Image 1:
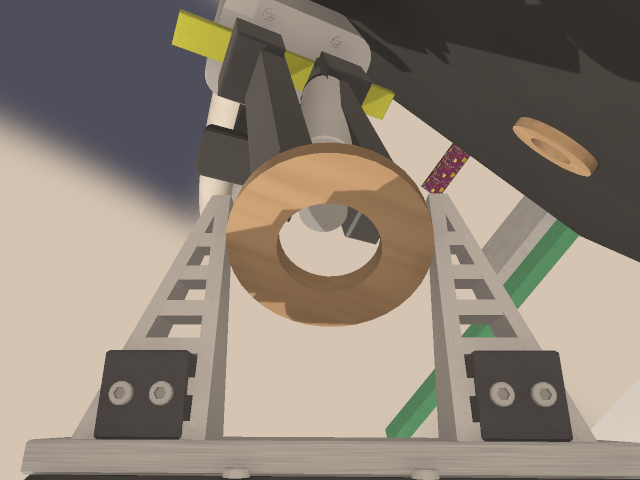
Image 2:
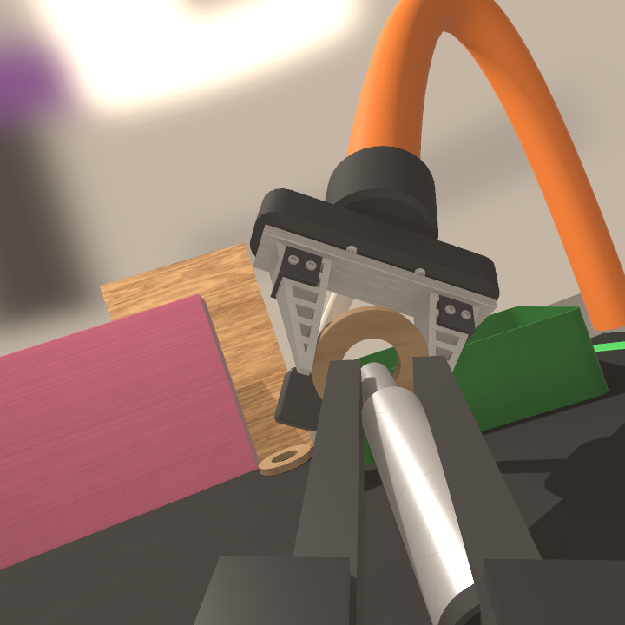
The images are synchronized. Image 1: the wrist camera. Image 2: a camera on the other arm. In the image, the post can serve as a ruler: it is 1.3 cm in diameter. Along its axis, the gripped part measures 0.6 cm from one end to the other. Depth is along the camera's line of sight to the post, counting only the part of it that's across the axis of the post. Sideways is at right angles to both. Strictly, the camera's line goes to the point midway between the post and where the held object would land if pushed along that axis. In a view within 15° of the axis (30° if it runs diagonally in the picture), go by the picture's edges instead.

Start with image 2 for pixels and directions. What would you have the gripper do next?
It's lined up and straight, so slide it straight on.
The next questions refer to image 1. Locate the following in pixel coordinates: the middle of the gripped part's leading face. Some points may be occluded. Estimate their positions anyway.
(329, 235)
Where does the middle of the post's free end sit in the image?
(323, 211)
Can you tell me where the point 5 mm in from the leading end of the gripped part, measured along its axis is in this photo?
(329, 247)
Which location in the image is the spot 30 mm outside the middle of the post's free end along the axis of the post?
(322, 280)
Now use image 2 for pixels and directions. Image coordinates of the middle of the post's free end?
(373, 378)
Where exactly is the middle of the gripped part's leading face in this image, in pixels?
(371, 367)
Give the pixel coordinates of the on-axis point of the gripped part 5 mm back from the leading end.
(368, 362)
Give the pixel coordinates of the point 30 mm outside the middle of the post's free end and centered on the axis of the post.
(359, 351)
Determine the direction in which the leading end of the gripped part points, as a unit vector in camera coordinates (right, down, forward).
[0.09, 0.26, -0.96]
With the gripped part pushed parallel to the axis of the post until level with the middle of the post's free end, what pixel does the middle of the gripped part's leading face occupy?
(377, 379)
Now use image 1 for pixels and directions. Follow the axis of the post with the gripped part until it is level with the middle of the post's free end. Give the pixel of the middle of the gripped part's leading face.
(329, 211)
